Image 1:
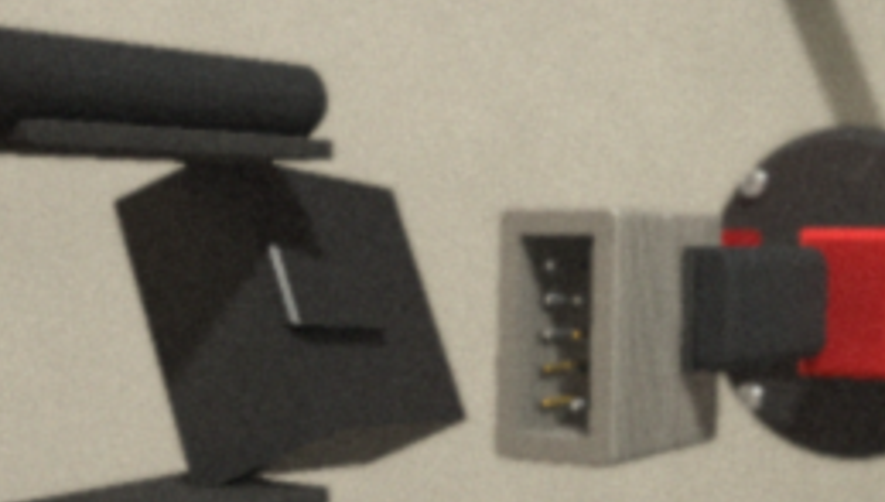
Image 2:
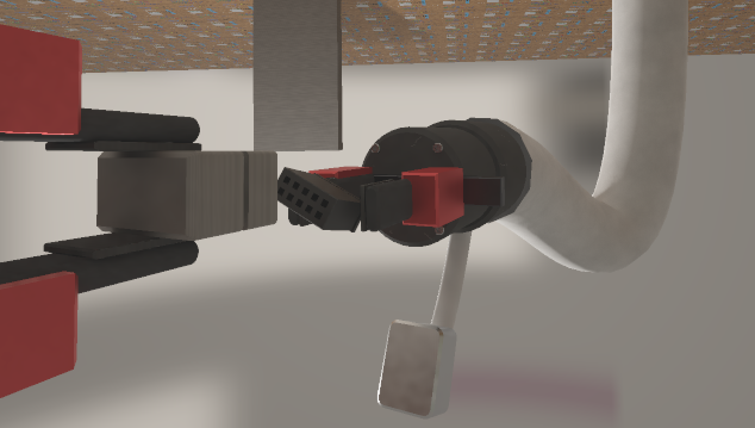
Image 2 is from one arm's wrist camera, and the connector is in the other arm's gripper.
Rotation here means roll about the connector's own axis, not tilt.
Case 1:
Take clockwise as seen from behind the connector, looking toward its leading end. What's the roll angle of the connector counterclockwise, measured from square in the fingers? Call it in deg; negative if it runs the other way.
24.3
